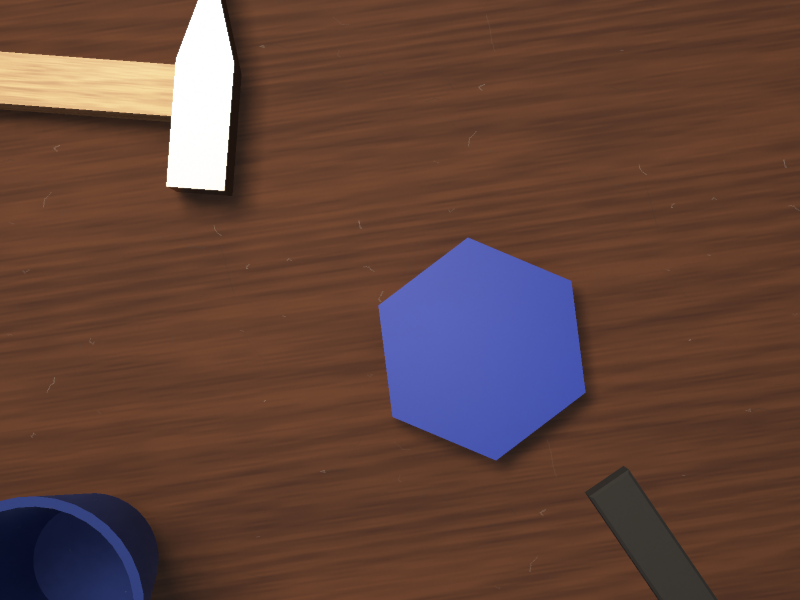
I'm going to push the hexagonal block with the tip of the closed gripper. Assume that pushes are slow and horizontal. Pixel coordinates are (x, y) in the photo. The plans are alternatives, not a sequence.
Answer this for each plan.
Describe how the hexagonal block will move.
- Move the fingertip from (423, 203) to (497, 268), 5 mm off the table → It slides, and turns clockwise by about 15° (seen from above).
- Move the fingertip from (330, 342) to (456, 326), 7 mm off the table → It slides, and turns clockwise by about 10° (seen from above).
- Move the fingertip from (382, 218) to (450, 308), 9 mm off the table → It slides along with almost no turn.
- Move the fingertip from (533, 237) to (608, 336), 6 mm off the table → It slides, and turns clockwise by about 10° (seen from above).
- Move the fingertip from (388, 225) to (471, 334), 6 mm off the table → It slides along with almost no turn.
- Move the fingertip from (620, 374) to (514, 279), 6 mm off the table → It slides, and turns counterclockwise by about 30° (seen from above).
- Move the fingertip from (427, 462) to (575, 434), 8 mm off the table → It slides, and turns counterclockwise by about 20° (seen from above).
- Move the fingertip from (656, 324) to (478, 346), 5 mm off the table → It slides along with almost no turn.
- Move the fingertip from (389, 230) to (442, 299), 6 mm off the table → It slides along with almost no turn.
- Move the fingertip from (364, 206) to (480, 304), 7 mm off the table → It slides, and turns clockwise by about 15° (seen from above).
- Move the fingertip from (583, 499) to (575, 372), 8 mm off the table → It slides, and turns counterclockwise by about 10° (seen from above).
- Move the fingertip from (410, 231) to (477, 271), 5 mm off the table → It slides, and turns clockwise by about 15° (seen from above).
